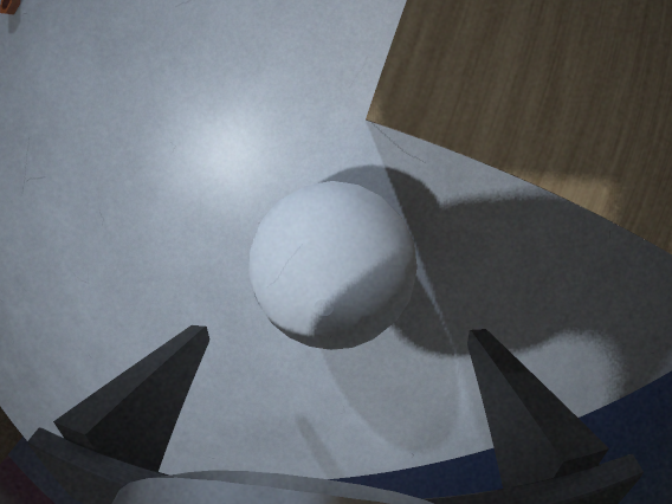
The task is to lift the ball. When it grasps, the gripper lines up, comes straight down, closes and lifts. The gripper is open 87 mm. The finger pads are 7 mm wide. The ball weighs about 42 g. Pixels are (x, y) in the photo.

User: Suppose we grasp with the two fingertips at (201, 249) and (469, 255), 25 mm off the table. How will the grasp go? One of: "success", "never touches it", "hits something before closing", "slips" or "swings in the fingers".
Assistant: success
